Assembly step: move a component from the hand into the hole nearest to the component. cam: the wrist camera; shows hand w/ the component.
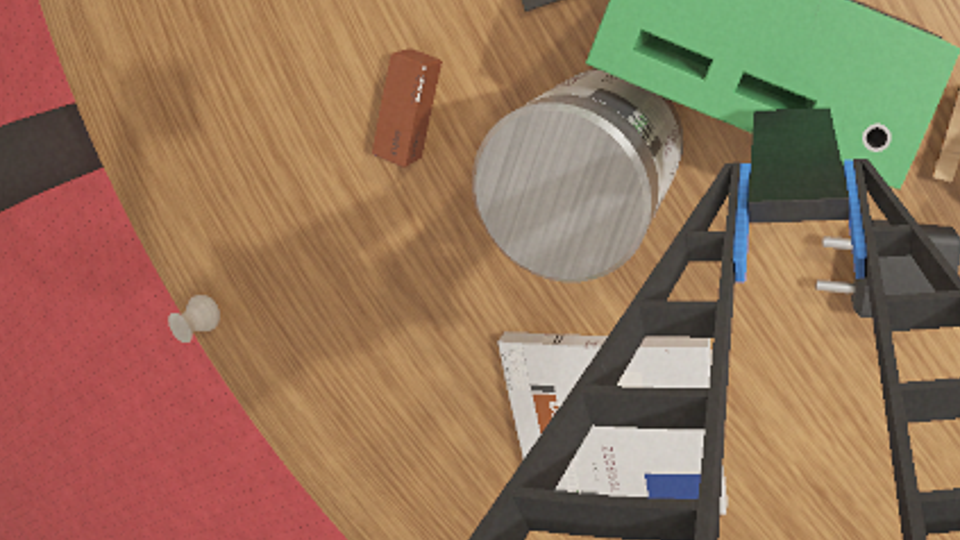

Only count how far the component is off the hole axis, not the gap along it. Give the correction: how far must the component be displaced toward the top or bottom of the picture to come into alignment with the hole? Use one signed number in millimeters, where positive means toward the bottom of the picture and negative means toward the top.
-4.6 mm
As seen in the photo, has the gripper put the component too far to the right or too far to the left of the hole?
It has put it too far to the right.
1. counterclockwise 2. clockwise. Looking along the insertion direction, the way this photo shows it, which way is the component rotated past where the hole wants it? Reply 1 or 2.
1
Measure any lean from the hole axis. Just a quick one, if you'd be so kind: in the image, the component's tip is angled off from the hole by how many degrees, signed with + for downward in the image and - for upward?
-8°
